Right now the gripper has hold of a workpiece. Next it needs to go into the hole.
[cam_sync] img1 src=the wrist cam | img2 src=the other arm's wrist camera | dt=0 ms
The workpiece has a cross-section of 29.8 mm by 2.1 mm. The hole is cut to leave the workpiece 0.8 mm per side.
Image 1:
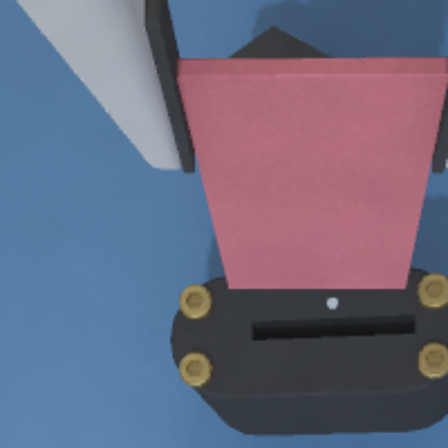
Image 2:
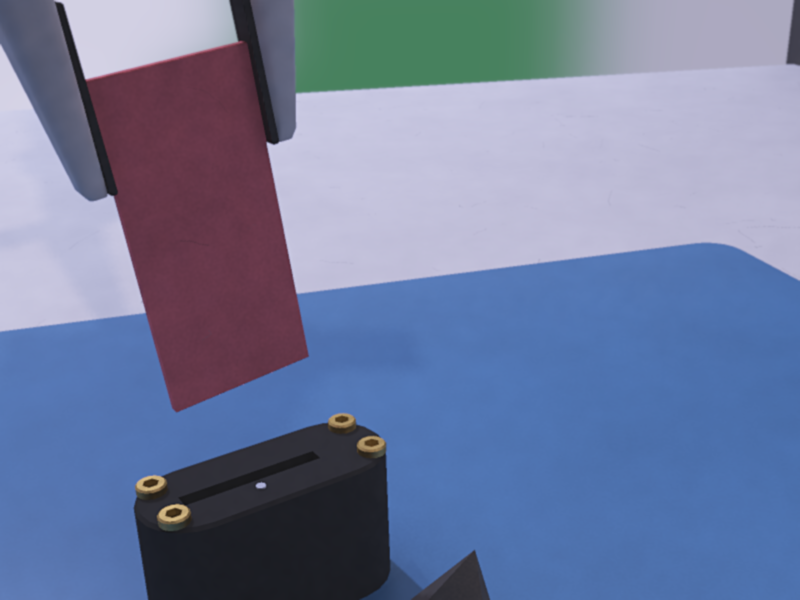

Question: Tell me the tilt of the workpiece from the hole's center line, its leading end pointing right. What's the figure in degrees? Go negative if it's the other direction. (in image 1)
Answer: -7
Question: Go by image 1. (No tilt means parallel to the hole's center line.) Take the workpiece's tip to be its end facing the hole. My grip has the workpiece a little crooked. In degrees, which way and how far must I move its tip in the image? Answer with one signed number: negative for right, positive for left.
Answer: -7°
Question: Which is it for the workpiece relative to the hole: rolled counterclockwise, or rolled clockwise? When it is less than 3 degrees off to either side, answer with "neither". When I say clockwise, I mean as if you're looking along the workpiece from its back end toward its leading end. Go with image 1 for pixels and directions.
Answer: neither
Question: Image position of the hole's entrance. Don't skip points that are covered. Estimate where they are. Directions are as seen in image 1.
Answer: (332, 327)
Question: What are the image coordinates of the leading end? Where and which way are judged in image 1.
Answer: (317, 283)
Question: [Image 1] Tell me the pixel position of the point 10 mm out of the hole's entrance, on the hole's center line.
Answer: (326, 310)
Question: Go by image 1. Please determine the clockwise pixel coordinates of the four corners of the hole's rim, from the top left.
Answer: (251, 321), (415, 314), (415, 333), (251, 340)
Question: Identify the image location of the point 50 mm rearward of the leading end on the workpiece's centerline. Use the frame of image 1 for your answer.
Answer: (314, 136)
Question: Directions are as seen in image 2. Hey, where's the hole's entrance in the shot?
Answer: (251, 477)
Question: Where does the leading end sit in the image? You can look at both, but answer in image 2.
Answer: (242, 382)
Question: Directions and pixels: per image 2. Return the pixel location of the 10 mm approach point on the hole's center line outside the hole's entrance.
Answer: (247, 436)
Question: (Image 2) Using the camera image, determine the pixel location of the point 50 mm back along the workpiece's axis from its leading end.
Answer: (186, 145)
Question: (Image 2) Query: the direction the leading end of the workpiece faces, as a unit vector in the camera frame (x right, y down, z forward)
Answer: [0.13, 0.89, 0.44]
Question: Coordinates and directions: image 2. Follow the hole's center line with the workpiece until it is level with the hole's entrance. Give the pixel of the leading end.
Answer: (252, 477)
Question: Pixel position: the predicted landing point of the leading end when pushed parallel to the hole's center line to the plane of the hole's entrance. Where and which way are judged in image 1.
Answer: (332, 325)
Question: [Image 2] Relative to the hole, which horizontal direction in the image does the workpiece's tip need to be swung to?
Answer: Left
